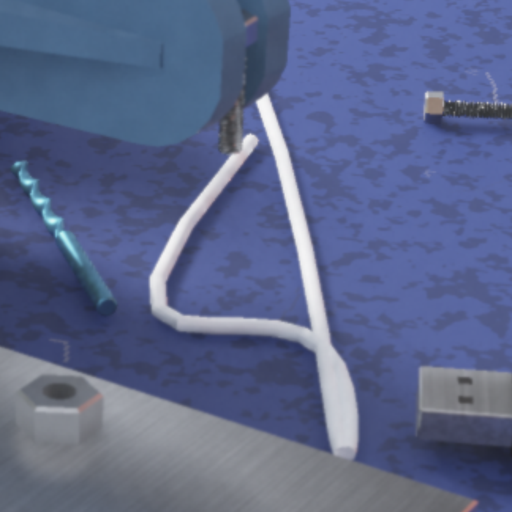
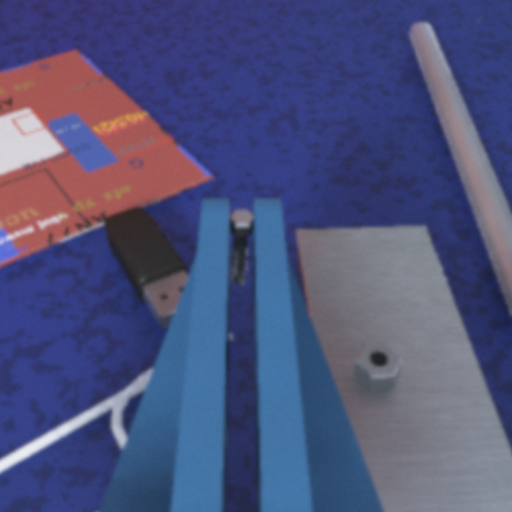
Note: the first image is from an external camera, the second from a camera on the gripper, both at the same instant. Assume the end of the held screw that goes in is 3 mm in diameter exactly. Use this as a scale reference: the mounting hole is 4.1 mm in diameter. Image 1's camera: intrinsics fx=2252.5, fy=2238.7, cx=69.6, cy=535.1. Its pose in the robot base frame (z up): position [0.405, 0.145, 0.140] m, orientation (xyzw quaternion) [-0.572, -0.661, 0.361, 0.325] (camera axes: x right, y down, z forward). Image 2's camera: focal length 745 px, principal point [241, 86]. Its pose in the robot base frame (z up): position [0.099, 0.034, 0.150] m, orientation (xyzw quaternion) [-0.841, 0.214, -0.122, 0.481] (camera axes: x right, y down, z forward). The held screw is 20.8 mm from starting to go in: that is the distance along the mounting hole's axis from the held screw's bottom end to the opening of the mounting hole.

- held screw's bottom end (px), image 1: [230, 150]
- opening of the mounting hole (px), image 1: [59, 391]
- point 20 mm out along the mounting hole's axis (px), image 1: [62, 232]
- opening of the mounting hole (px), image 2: [378, 359]
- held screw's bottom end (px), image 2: [238, 280]
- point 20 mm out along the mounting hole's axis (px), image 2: [387, 292]
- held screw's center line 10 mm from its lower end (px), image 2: [240, 243]
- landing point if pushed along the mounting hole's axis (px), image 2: [238, 349]
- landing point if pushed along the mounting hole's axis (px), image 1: [221, 306]

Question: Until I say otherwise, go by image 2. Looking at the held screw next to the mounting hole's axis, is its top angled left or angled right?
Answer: right

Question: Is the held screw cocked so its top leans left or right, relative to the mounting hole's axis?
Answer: right

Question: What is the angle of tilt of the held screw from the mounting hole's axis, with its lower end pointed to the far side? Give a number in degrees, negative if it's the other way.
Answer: 0
